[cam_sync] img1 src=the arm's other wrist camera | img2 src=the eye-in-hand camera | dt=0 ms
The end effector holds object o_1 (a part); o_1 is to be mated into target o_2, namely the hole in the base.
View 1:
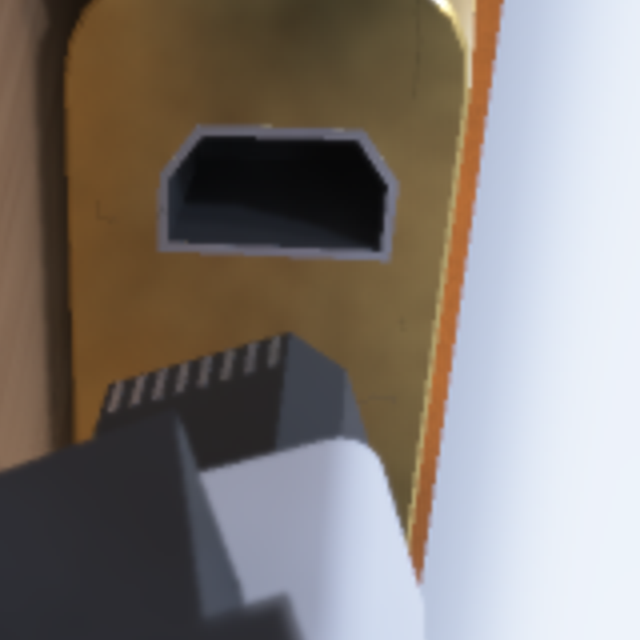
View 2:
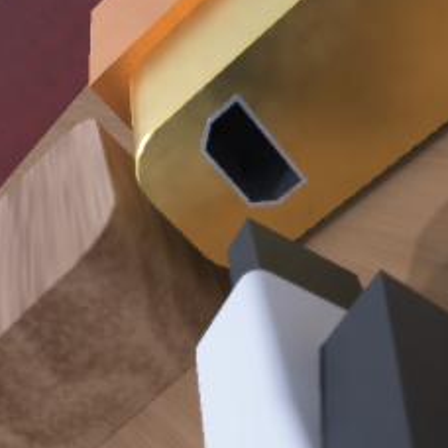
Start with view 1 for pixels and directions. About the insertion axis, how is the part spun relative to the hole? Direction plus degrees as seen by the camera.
CCW 20°
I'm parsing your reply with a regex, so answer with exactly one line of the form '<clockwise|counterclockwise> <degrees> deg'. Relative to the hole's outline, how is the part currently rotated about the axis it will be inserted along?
counterclockwise 20 deg
